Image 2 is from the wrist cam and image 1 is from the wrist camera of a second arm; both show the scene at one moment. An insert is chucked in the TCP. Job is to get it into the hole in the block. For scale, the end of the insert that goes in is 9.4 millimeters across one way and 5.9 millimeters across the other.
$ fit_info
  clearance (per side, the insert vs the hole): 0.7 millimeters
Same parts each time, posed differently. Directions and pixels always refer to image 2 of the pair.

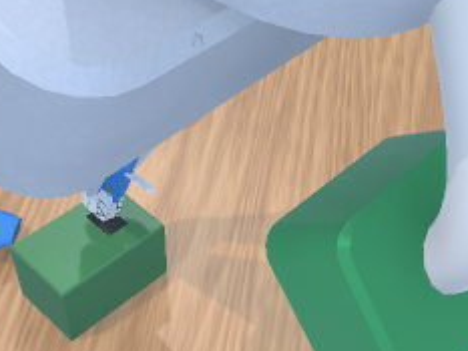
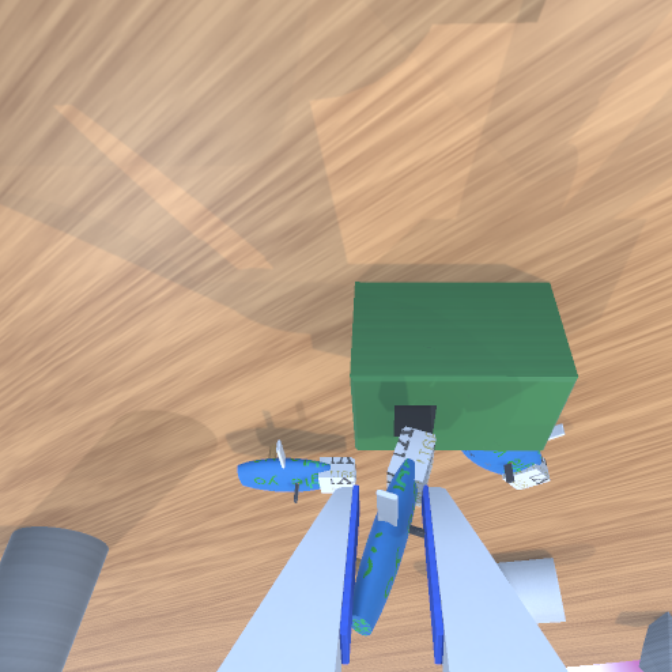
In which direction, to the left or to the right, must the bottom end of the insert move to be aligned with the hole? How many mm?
1 mm left

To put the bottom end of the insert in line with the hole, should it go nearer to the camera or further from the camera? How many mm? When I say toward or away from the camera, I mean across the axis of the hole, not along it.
1 mm nearer
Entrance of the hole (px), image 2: [414, 421]
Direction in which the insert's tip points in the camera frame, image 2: [0.32, -0.71, 0.62]
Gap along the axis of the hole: 4 mm

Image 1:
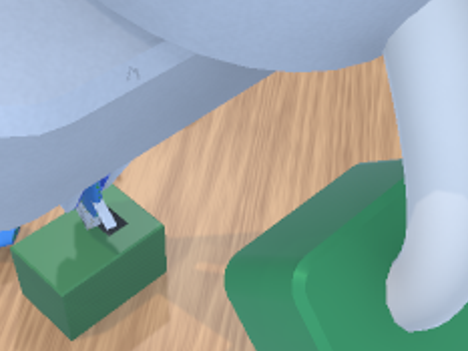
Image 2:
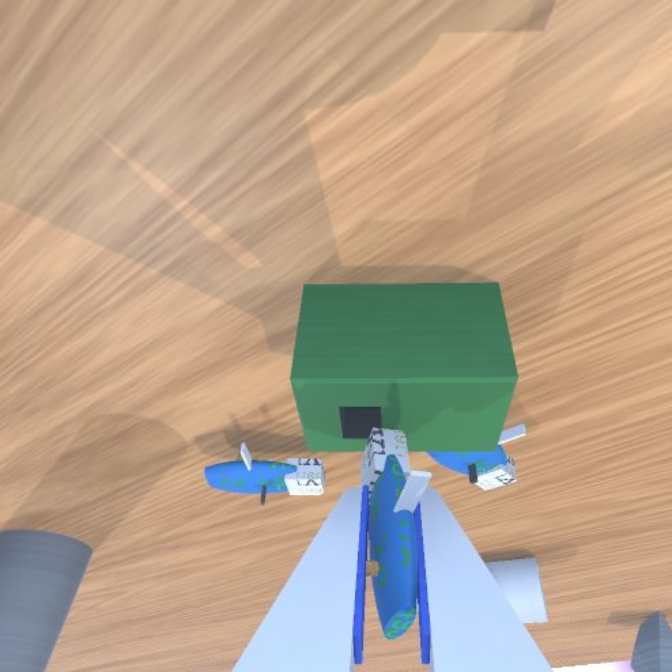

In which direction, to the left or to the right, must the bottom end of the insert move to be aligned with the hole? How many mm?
4 mm left

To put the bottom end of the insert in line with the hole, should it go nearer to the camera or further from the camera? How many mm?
3 mm nearer
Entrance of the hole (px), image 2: [361, 423]
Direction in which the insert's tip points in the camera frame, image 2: [-0.08, -0.64, 0.77]
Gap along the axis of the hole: 3 mm

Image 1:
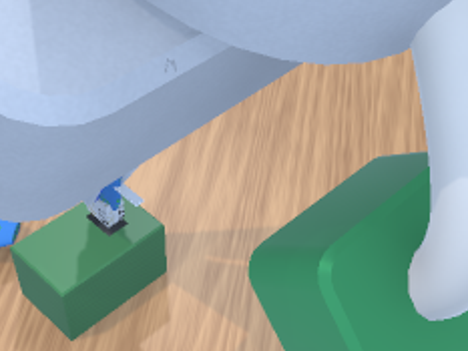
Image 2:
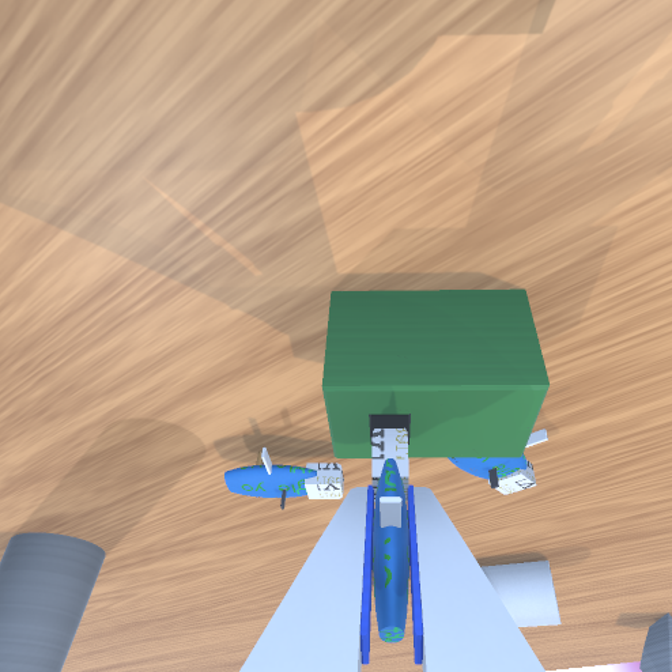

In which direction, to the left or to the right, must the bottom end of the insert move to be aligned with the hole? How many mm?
0 mm

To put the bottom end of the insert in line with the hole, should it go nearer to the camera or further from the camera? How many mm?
0 mm
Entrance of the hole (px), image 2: [390, 430]
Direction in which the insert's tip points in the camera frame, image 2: [0.00, -0.76, 0.65]
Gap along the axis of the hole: 2 mm

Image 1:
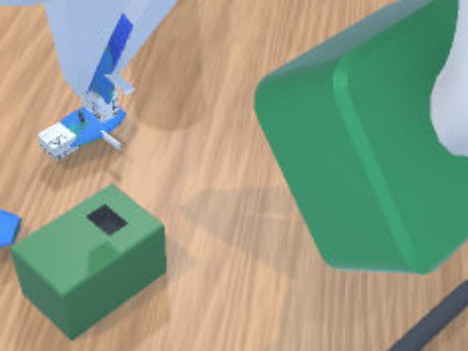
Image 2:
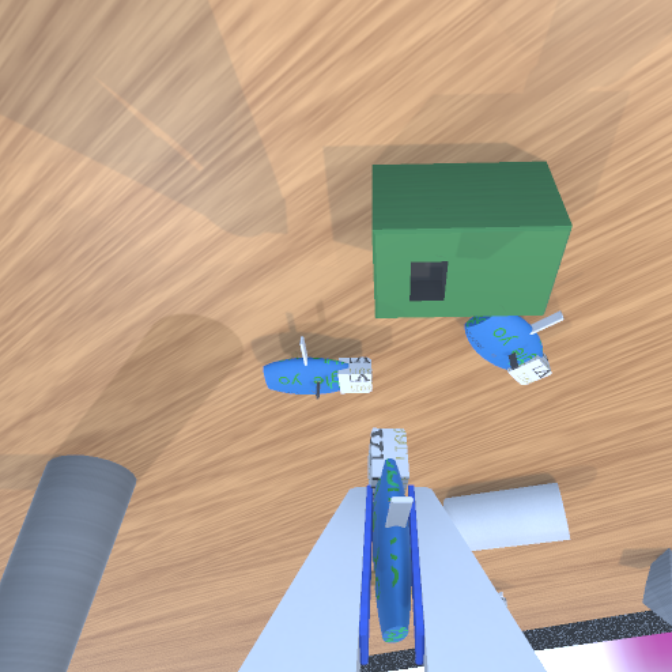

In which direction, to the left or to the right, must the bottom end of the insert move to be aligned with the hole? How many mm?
10 mm right

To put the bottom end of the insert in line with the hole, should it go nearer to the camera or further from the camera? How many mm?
9 mm nearer
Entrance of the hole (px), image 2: [428, 282]
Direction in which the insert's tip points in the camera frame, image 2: [-0.04, -0.76, 0.65]
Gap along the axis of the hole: 31 mm
